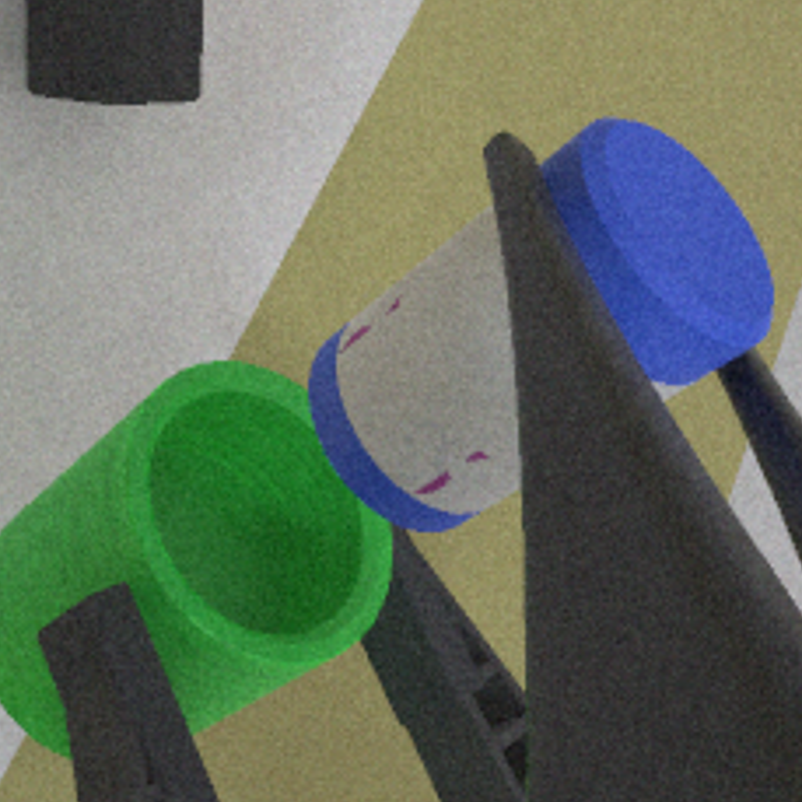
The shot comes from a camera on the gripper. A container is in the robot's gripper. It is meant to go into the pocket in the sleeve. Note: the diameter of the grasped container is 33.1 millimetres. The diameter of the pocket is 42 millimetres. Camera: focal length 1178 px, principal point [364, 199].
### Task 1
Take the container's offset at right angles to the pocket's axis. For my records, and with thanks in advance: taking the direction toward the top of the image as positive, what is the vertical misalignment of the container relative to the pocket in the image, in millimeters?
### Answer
-2.2 mm

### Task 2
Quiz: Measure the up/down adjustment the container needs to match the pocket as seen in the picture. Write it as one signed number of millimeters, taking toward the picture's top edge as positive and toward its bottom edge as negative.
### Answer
+2.2 mm

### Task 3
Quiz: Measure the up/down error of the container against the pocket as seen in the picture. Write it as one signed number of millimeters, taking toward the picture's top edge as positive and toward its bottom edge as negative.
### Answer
-2.2 mm
